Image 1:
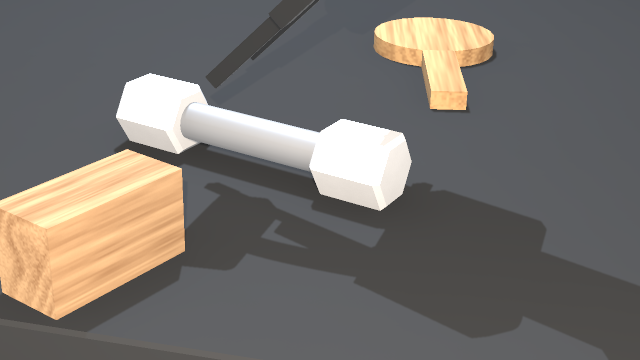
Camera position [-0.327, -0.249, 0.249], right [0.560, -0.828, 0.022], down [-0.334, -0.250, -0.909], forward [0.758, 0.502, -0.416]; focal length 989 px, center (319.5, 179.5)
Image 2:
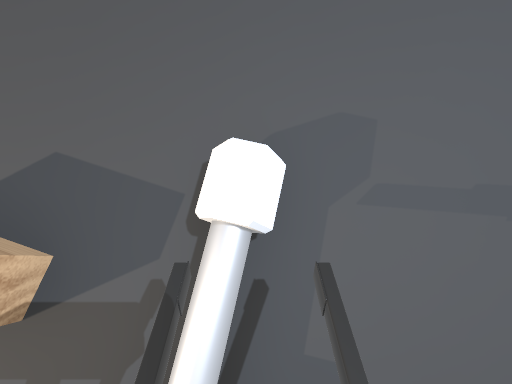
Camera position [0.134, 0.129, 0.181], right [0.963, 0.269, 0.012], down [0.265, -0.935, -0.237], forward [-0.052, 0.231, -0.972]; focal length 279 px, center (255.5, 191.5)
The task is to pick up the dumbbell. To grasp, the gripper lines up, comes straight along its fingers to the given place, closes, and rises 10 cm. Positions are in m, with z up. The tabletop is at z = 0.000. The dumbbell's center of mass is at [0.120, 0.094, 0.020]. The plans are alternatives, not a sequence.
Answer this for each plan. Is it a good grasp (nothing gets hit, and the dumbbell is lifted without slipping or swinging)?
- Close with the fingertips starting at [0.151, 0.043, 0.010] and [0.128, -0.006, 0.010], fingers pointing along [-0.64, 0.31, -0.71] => No
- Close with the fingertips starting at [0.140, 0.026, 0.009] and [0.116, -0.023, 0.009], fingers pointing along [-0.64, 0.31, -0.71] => No
